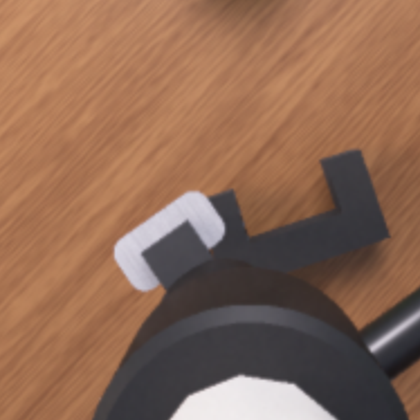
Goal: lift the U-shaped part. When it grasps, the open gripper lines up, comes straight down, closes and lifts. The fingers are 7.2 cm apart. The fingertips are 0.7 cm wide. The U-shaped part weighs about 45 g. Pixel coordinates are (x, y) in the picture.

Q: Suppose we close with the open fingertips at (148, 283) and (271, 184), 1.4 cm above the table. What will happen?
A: It's held firmly, and lifts cleanly.
